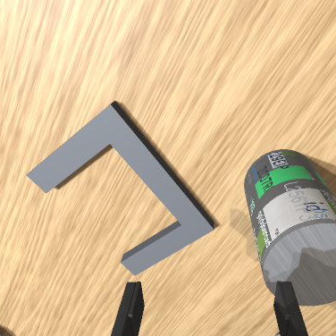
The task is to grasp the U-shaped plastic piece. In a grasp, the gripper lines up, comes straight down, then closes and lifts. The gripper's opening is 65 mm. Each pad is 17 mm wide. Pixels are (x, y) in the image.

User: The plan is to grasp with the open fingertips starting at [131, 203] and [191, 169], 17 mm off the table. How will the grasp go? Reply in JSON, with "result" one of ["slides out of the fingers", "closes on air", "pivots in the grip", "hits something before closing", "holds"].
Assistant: {"result": "closes on air"}
